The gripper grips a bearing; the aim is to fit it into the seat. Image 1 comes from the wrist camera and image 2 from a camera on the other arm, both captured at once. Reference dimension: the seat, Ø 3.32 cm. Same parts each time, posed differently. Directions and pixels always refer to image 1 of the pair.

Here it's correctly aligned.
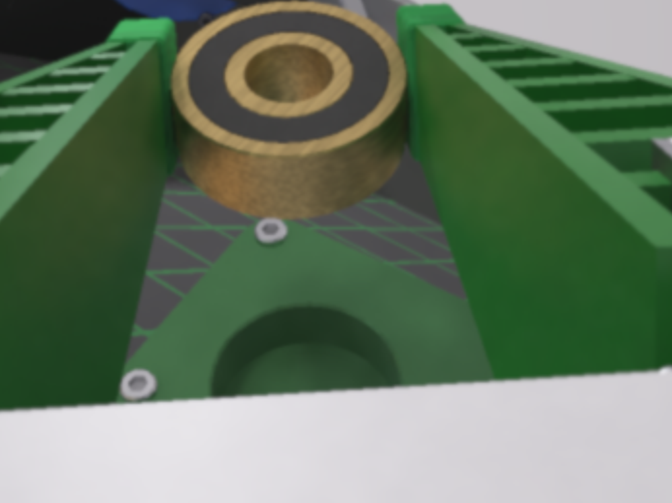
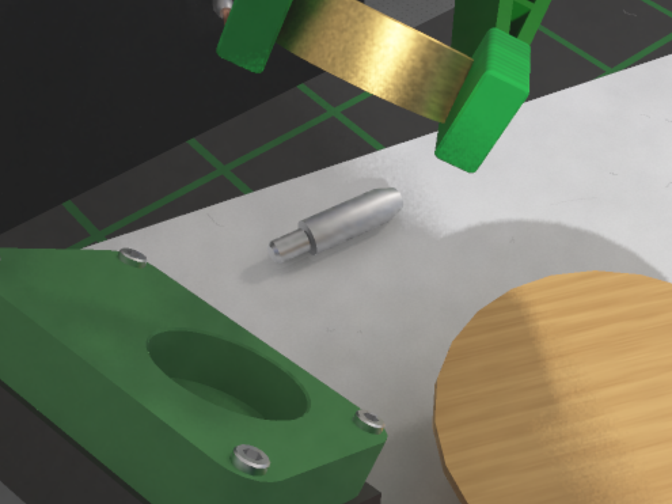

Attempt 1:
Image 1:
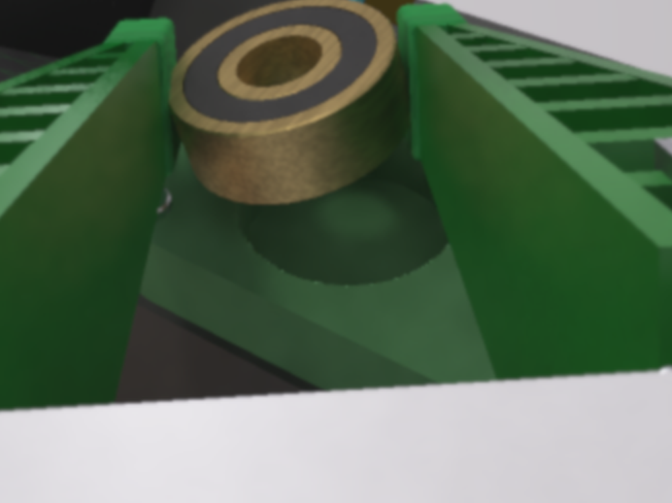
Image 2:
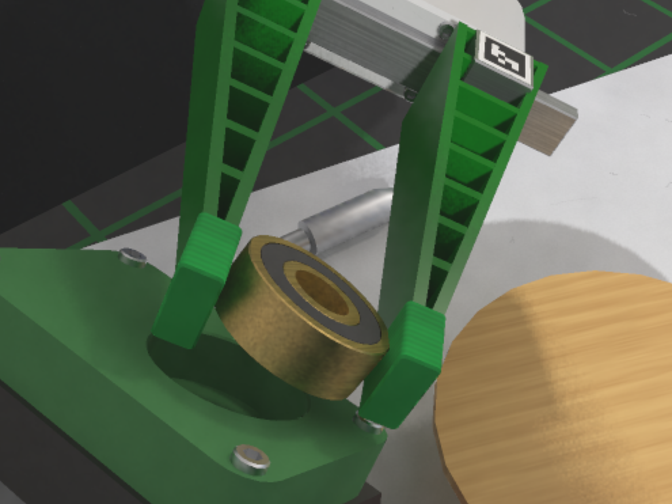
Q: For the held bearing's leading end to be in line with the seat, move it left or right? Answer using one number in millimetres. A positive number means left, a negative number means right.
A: -6.7

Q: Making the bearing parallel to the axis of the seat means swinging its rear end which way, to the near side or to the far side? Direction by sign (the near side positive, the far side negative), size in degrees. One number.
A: 5

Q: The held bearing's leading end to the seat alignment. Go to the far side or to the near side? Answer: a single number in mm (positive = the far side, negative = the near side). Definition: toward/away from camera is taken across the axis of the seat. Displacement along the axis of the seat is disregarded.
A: -2.5

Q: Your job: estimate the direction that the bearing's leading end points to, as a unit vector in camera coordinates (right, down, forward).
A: [0.25, 0.83, 0.51]

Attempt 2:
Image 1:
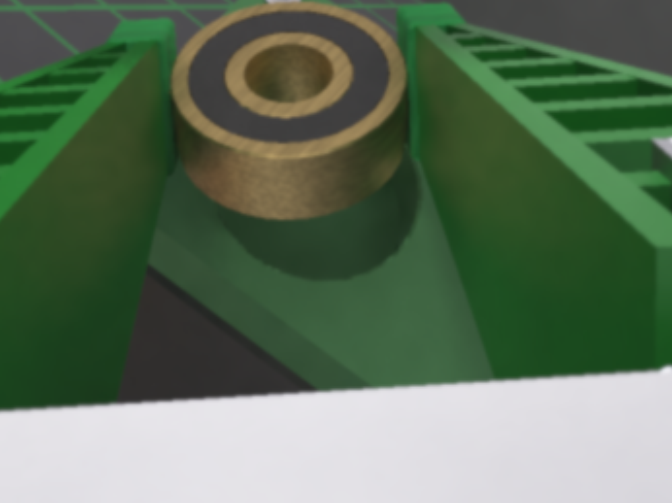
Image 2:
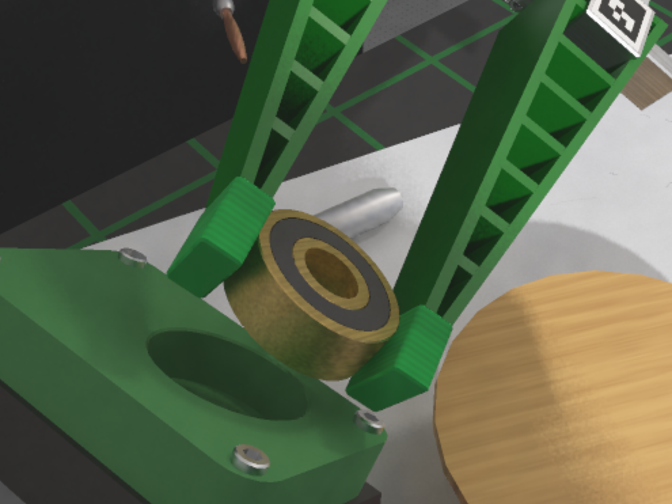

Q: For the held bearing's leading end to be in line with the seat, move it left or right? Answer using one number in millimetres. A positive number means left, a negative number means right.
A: -6.0

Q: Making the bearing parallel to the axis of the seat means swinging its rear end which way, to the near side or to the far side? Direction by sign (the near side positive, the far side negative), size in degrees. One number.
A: 12

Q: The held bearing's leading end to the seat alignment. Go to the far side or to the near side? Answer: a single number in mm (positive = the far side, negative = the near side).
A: 3.7

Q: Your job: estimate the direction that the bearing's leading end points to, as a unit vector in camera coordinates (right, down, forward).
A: [0.03, 0.77, 0.63]
